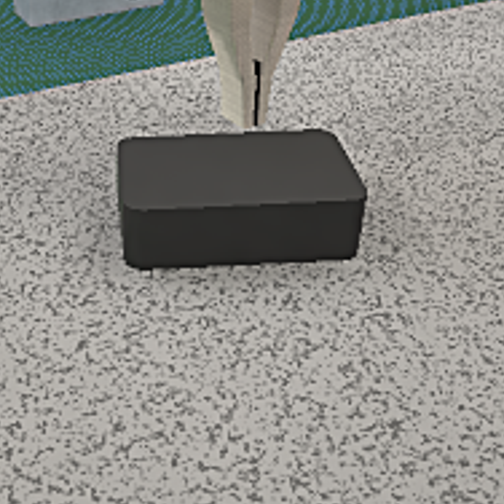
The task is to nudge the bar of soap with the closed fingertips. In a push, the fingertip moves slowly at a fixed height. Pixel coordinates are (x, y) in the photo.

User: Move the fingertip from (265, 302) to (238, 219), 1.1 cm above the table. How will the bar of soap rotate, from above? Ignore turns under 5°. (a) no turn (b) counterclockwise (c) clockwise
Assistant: a
